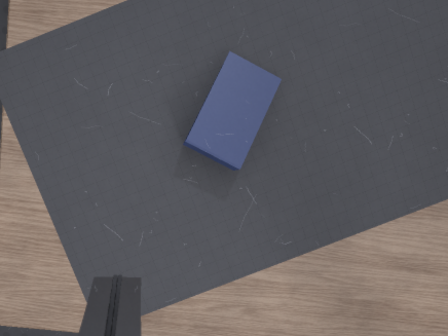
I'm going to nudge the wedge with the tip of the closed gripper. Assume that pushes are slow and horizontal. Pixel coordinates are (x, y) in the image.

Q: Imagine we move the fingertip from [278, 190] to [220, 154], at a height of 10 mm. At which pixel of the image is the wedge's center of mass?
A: [227, 122]

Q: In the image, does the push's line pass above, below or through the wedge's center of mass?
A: Below it

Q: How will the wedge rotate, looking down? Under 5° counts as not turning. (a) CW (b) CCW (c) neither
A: a
